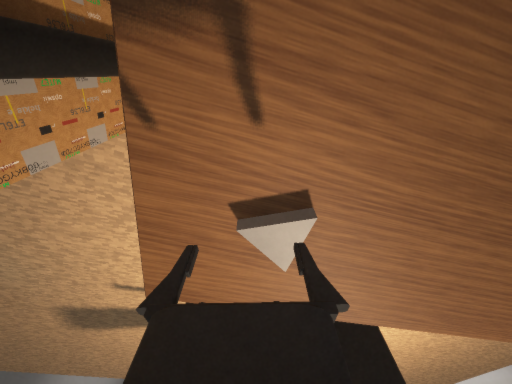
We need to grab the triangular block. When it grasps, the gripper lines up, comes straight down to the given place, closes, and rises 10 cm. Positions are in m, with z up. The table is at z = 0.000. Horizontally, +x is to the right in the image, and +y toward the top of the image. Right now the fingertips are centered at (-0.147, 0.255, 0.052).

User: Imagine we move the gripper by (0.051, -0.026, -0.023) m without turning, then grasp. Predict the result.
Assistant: The fingers miss it, and close on air.
